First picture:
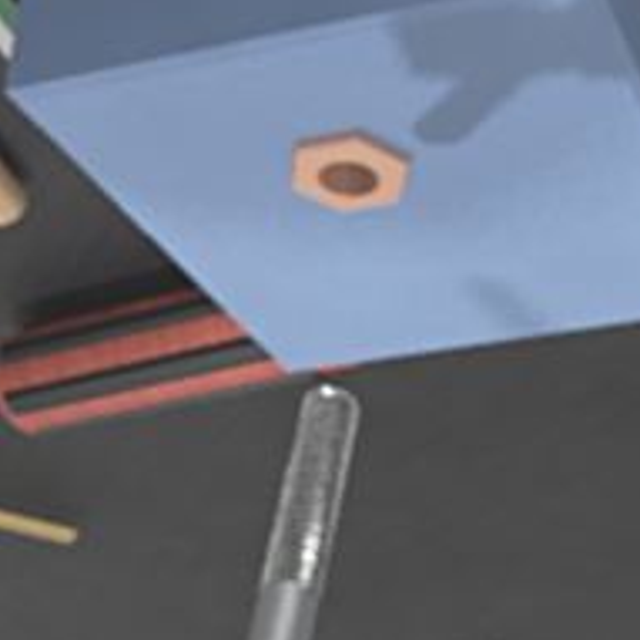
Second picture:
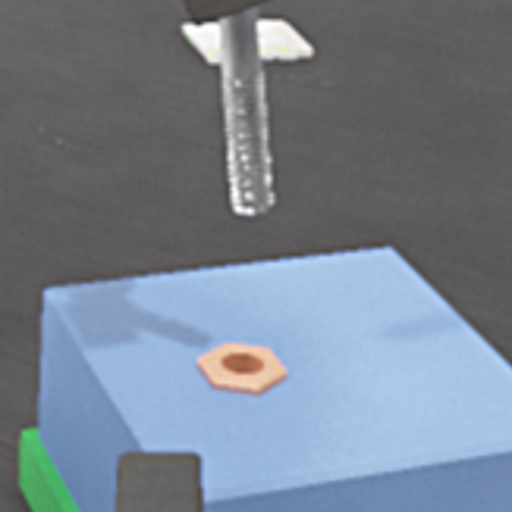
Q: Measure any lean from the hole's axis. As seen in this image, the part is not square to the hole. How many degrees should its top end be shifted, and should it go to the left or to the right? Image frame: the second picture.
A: 8 degrees, to the right
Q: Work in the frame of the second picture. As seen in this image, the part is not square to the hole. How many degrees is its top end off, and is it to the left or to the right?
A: 8 degrees, to the left
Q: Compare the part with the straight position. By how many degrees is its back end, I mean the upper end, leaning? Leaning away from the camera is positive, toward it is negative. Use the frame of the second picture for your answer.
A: -7°
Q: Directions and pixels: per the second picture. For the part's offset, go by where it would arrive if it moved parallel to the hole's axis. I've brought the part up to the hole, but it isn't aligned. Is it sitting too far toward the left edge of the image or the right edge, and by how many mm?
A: The left edge, 0.8 mm
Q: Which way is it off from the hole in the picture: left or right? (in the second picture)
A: Left
